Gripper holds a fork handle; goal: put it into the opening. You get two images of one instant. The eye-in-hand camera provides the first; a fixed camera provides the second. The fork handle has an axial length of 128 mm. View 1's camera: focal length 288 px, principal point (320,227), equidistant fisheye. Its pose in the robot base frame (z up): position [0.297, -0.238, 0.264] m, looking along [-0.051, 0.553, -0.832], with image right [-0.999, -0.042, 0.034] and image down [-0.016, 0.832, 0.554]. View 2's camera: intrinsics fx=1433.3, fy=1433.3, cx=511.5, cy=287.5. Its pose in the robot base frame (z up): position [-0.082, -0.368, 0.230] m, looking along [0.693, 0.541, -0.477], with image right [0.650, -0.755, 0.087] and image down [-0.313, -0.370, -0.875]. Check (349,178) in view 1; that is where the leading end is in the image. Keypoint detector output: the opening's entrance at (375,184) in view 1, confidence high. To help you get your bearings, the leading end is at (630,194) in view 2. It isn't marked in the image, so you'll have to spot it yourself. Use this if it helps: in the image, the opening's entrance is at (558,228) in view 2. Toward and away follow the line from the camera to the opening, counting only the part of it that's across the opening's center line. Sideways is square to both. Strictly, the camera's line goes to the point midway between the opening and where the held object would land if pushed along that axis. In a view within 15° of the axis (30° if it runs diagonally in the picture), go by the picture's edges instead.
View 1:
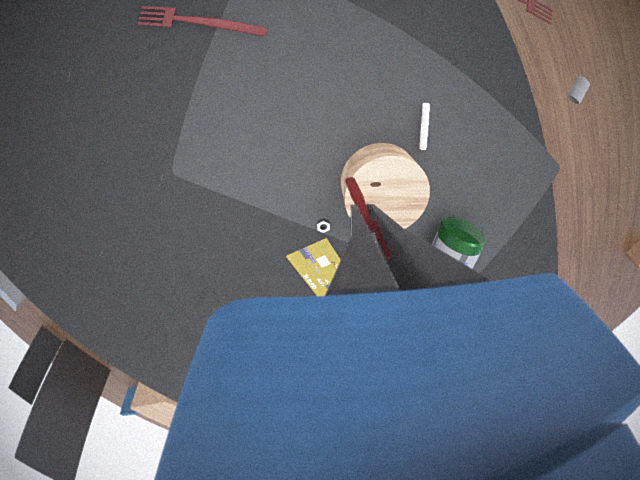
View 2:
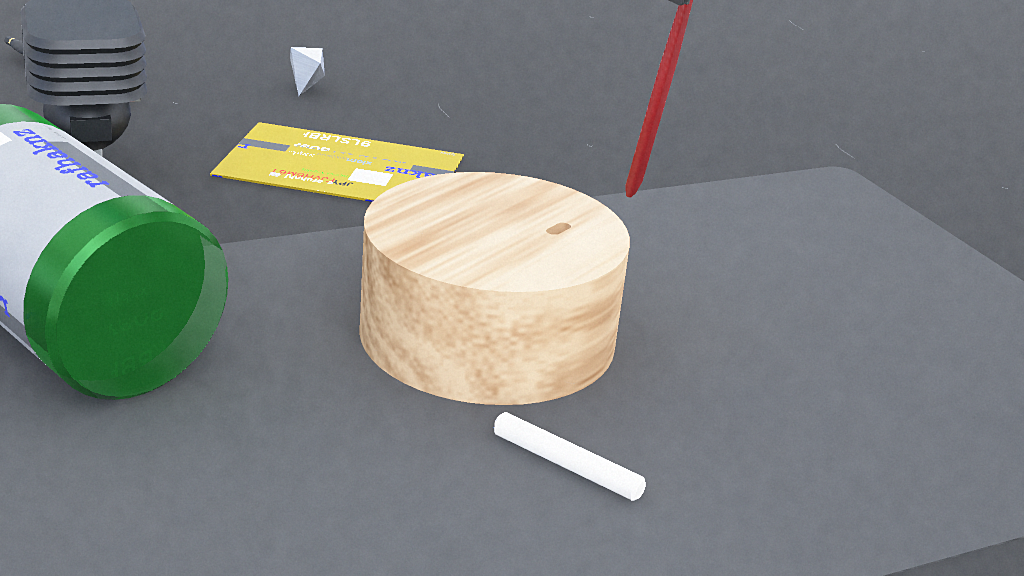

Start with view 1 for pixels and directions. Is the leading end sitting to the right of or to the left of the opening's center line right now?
left

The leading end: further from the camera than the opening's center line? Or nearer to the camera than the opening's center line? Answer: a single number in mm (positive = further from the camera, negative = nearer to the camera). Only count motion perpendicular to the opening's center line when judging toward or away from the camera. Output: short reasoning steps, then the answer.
View 1: leading end at (349,178), opening at (375,184)
View 2: leading end at (630,194), opening at (558,228)
Let g be the gap along the axis, d the offset away from view 1's camera, and s the offset to the right in view 1
s ≈ -19.1 mm
In view 1 it looks -13.9 mm out along the axis: 0.47 g + 0.88 d + 0.07 s = -13.9
In view 2 it looks 13.2 mm out along the axis: 0.9 g + 0.08 d - 0.43 s = 13.2
Solving: g = 7.1 mm, d = -18.1 mm
Final answer: -18.1

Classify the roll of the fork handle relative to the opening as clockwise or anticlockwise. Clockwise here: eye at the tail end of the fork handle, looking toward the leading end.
anticlockwise

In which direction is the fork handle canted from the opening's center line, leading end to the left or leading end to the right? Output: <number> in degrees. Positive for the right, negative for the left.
-3

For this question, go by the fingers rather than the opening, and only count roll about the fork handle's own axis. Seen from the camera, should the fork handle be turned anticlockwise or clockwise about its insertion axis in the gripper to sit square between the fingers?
Clockwise

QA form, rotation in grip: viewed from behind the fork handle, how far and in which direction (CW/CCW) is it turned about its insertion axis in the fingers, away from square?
9° CCW

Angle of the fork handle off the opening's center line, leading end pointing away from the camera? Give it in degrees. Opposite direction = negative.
8

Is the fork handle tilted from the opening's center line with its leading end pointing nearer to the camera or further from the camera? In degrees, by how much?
8° further
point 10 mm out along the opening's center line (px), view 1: (377,189)
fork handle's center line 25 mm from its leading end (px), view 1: (353,187)
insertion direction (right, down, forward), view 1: [-0.03, -0.55, 0.83]
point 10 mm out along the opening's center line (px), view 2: (562,199)
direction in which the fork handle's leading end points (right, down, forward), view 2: [-0.20, 0.82, 0.54]
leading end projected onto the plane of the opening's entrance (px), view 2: (628,214)
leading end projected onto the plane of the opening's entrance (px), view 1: (348,175)

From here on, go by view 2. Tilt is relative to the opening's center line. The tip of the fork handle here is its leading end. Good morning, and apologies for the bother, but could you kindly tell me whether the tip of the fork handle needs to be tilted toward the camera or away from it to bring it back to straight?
Toward
